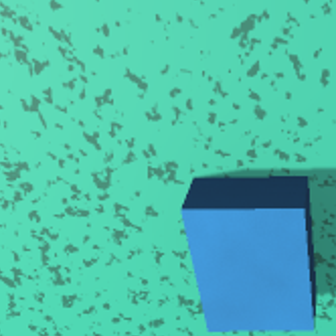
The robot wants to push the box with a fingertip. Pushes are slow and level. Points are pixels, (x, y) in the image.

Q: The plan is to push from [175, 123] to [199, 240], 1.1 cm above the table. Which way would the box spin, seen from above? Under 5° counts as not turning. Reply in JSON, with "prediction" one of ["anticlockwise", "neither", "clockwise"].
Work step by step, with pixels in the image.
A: In the image, it goes mostly down.
The center of mass is at [256, 256].
The push's line passes left of the center of mass.
Pushing down, left of the center of mass, turns it counterclockwise.
Answer: {"prediction": "anticlockwise"}
